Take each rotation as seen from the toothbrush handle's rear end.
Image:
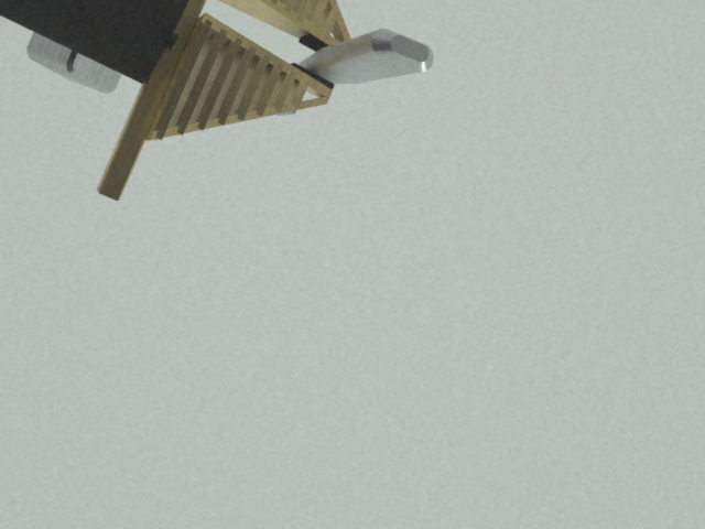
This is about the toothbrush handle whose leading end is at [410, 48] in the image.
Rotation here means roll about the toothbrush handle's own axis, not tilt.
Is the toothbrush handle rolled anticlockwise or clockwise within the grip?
Clockwise
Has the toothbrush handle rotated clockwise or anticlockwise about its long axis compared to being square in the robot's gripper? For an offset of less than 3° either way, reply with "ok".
Clockwise
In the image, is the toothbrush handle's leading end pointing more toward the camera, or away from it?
Toward
